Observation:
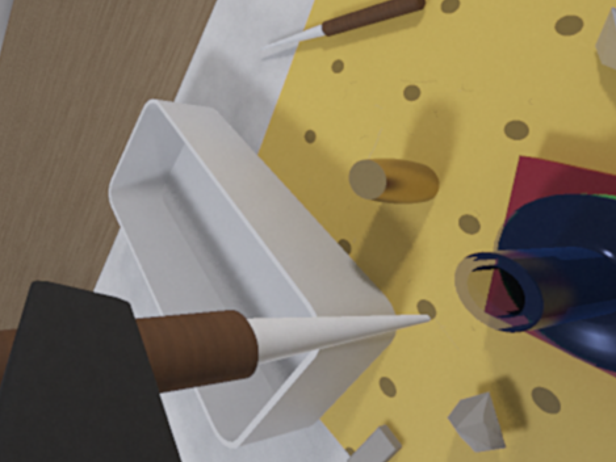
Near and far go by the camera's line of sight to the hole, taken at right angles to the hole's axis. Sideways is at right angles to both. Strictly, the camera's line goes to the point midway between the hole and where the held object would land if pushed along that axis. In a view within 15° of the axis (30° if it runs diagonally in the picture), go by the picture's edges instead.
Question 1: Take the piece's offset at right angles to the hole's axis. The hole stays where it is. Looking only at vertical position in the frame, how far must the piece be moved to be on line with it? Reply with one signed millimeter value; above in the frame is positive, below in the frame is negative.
+3.5 mm
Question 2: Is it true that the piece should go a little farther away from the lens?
Yes
